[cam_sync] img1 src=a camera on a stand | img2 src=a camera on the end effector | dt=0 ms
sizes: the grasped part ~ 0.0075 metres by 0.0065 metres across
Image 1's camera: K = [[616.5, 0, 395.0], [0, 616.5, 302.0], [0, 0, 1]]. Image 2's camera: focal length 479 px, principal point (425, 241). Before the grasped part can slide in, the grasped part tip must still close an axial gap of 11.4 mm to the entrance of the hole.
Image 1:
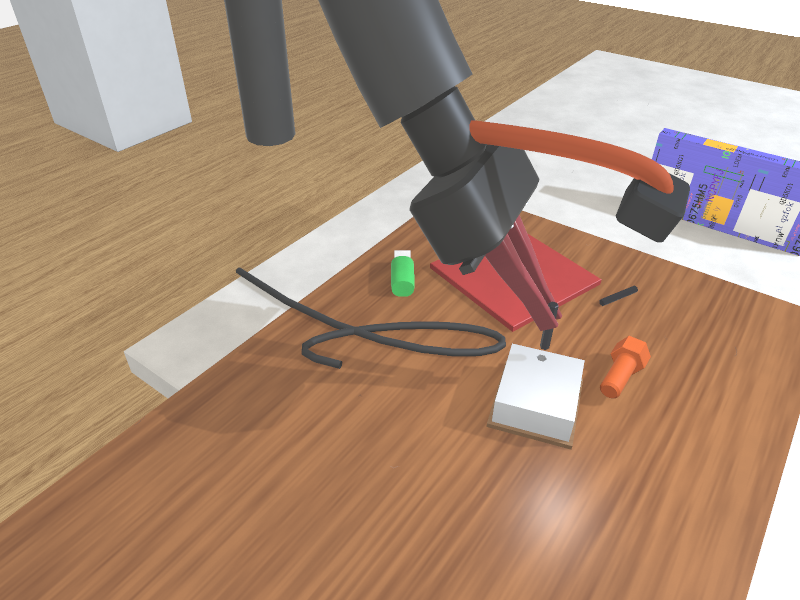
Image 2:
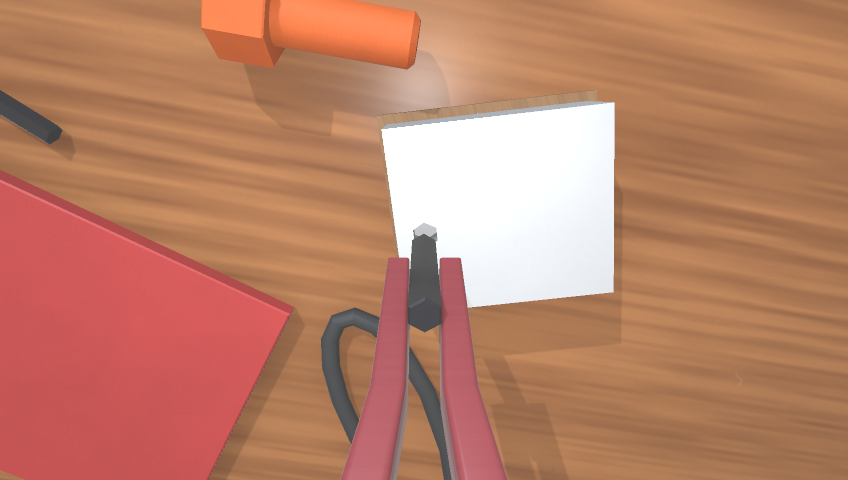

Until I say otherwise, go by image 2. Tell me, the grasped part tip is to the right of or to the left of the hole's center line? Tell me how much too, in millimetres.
Left, 0.5 mm

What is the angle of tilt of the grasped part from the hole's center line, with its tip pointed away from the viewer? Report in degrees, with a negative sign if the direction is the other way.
0.0

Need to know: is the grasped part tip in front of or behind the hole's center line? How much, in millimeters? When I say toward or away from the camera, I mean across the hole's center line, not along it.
In front, 0.3 mm
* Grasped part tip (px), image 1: (544, 347)
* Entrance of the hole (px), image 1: (541, 358)
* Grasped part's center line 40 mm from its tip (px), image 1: (552, 308)
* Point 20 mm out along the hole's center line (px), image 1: (545, 339)
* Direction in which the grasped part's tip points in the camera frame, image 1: [0.00, 0.77, 0.64]
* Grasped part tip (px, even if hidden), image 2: (423, 246)
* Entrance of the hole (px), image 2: (425, 235)
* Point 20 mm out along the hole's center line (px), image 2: (425, 257)
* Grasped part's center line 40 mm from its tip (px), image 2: (424, 306)
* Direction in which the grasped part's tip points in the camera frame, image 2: [-0.01, -0.30, 0.95]
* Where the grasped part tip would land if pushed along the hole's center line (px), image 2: (423, 234)
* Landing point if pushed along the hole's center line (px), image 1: (542, 357)
